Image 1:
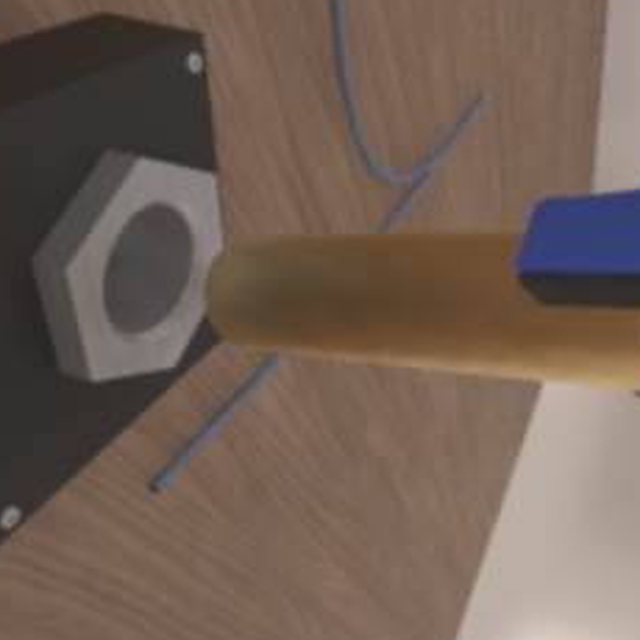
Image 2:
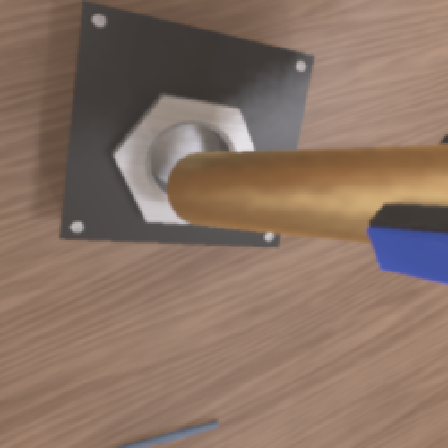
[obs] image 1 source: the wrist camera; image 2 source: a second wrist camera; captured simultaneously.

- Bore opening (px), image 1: [158, 271]
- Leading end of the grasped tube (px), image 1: [254, 292]
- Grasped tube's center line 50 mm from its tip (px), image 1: [417, 298]
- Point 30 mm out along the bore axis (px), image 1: [277, 305]
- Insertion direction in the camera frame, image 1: [-0.95, -0.25, 0.20]
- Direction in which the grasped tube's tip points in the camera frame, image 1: [-0.80, -0.03, 0.61]
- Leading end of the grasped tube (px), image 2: [199, 188]
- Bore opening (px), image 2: [193, 164]
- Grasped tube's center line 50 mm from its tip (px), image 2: [304, 192]
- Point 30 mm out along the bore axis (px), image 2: [208, 185]
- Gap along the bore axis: 0.0223 m
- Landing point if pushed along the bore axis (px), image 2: [189, 173]
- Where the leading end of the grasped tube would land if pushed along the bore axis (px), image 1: [168, 268]
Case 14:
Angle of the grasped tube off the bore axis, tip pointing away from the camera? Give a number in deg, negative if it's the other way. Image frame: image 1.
27.3
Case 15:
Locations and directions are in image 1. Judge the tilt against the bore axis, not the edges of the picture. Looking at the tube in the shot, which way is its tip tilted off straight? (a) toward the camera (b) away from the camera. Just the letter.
b
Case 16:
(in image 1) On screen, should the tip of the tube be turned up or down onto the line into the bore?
up
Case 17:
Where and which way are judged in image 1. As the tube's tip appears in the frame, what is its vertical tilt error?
Tip tilted down
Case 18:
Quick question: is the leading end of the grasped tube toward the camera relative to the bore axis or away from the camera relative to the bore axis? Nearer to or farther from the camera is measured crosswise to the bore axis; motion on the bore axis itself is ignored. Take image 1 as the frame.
Away
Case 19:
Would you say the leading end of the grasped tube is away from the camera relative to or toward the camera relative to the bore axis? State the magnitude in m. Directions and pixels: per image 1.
Away, 0.0033 m
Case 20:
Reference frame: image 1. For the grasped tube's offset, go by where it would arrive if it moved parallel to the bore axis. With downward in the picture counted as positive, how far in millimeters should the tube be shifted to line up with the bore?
+1.3 mm
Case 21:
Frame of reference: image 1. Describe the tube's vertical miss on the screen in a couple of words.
Too far up
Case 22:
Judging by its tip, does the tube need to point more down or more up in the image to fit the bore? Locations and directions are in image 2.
up
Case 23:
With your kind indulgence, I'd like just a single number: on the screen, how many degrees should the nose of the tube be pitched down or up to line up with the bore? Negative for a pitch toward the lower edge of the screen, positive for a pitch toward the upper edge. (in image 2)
+9.3°
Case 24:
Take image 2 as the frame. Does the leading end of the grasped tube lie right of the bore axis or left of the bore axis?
Left
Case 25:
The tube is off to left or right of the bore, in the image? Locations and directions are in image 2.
Left
